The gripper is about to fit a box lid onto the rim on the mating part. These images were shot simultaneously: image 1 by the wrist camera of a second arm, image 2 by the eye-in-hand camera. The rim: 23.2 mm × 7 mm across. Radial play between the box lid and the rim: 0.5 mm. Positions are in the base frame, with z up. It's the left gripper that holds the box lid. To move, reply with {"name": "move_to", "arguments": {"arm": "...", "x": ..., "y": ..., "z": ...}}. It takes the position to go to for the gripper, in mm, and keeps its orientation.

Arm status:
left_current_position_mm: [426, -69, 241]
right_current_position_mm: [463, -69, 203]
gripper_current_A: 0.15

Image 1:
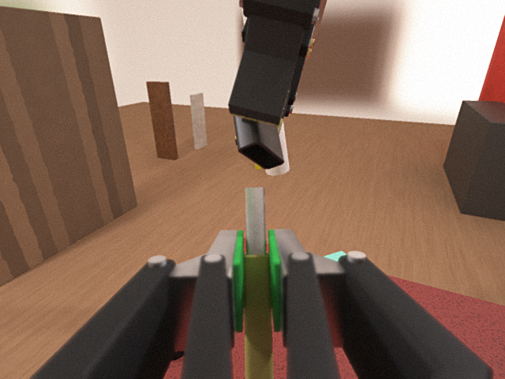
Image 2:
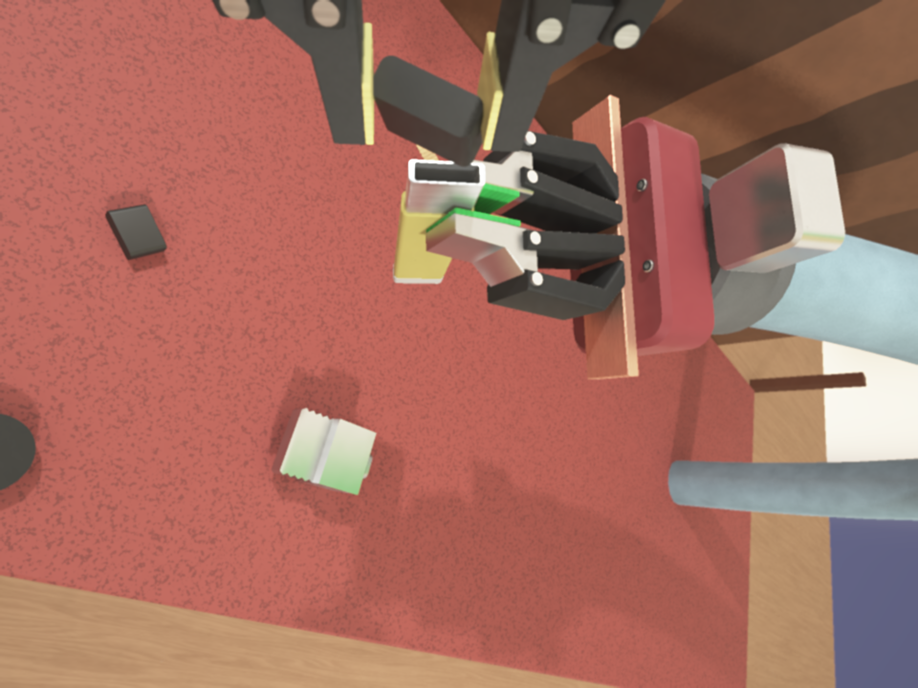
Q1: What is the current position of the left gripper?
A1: [426, -69, 241]
